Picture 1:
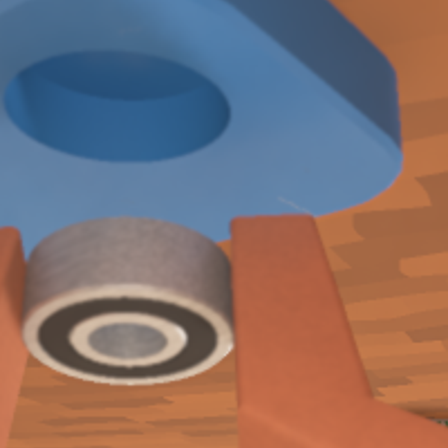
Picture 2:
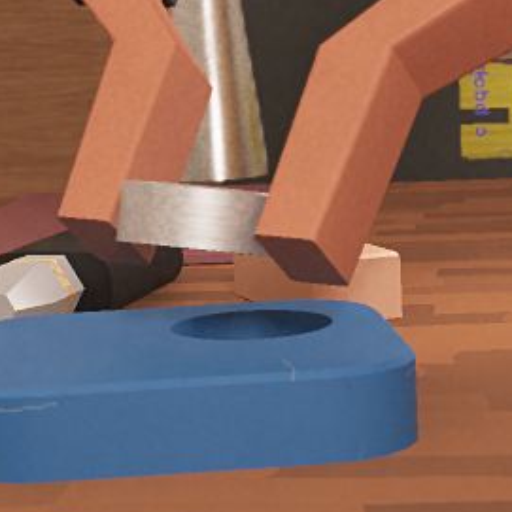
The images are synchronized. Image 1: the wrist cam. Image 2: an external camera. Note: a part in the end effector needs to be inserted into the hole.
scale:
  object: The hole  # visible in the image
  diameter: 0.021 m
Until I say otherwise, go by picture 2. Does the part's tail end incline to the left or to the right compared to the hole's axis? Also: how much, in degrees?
9 degrees right
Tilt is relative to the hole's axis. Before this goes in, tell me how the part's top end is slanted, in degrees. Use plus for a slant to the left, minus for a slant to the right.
-9°
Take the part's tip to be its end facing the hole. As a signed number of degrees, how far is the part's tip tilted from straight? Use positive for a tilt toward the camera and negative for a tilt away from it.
+8°
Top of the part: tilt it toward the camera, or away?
Toward
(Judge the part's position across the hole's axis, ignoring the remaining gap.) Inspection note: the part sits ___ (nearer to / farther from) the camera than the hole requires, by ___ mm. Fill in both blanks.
Nearer to, 10.6 mm
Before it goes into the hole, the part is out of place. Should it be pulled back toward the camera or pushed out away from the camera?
Pushed out
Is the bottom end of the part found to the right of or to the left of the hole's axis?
left
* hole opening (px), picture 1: [116, 112]
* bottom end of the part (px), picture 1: [129, 275]
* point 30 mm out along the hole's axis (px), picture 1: [94, 439]
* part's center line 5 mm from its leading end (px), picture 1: [127, 319]
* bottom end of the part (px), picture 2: [199, 249]
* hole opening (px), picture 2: [251, 324]
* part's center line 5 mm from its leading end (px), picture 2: [203, 208]
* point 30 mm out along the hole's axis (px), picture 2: [240, 90]
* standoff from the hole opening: 11.5 mm
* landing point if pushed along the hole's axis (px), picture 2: [204, 342]
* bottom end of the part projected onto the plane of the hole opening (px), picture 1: [135, 170]
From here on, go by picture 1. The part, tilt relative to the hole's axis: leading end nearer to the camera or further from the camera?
further
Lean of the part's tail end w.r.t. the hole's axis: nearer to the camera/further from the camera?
nearer
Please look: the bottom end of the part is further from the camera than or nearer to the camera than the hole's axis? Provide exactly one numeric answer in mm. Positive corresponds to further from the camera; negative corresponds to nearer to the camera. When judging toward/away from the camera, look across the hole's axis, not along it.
+12.0
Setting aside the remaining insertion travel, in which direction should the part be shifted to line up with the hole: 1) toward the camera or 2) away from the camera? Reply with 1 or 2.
1
